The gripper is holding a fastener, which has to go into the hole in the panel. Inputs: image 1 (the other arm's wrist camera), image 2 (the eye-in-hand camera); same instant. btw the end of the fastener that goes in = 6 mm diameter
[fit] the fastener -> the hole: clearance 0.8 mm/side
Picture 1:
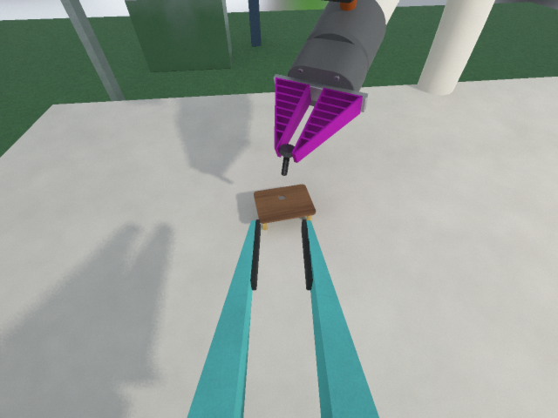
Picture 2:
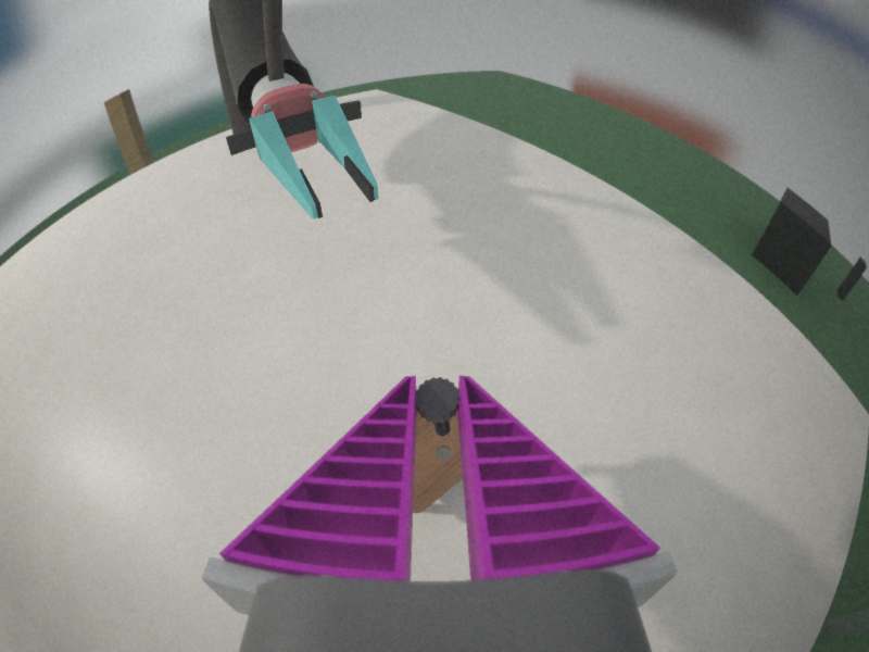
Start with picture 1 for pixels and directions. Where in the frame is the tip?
(284, 174)
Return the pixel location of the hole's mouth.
(281, 197)
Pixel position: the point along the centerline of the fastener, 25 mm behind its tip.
(287, 152)
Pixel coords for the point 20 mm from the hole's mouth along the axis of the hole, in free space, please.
(281, 183)
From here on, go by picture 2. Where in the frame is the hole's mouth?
(443, 452)
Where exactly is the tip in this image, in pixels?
(442, 429)
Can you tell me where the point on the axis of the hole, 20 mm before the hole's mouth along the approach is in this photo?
(445, 436)
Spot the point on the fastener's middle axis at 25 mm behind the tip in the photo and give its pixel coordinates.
(438, 402)
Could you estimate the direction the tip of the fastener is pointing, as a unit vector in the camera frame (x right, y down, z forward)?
[0.09, 0.57, 0.81]
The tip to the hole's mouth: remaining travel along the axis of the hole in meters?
0.0310 m
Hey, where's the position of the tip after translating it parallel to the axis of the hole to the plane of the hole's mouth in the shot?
(440, 456)
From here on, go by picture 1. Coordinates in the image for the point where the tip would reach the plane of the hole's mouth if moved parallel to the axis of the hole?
(283, 196)
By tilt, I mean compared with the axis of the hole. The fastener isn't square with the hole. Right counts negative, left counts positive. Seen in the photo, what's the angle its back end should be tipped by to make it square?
6.5°
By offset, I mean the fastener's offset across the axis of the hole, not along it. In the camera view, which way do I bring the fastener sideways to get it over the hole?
To the left
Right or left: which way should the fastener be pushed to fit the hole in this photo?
It should be pushed to the left.
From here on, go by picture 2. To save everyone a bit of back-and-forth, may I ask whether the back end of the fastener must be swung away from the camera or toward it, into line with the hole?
Away
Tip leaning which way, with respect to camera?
Away from the camera.
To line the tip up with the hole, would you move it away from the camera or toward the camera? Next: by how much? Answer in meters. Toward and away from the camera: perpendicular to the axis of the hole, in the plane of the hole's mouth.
away, 0.0018 m
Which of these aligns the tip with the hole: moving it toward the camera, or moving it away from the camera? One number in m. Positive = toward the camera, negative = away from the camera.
-0.0018
